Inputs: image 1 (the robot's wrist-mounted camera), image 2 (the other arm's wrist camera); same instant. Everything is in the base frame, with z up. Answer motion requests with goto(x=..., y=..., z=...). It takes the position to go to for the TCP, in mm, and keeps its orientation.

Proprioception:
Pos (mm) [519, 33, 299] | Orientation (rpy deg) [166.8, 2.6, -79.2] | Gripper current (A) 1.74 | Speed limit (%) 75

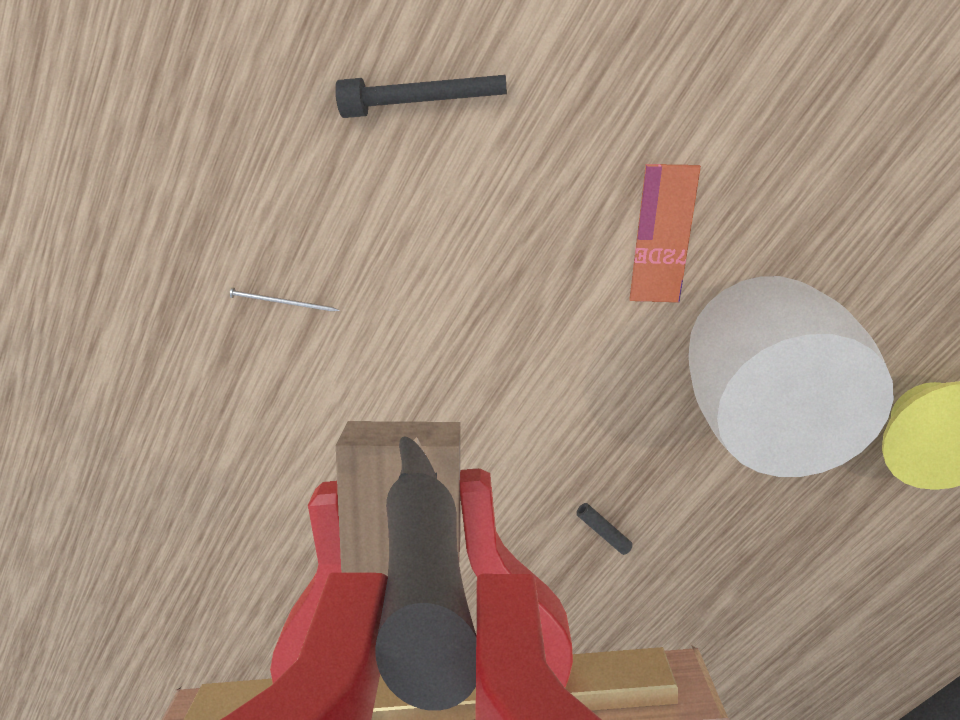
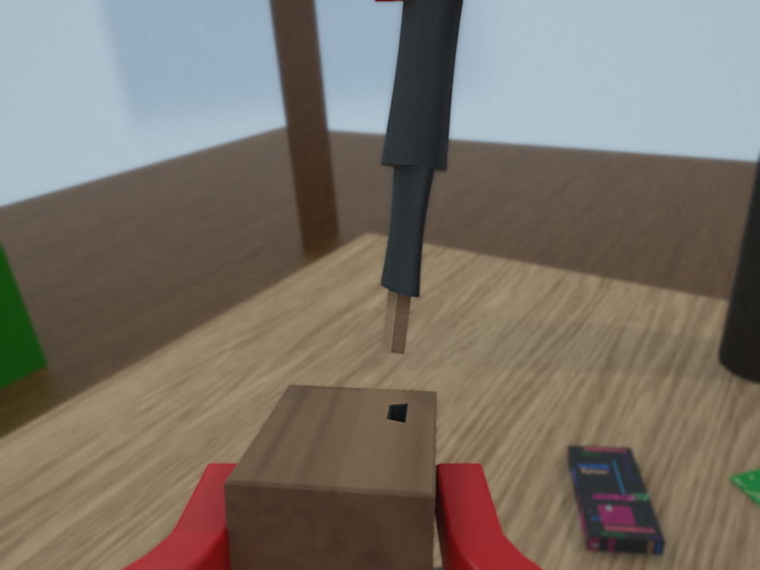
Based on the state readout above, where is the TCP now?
[519, 33, 299]
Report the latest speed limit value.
75%
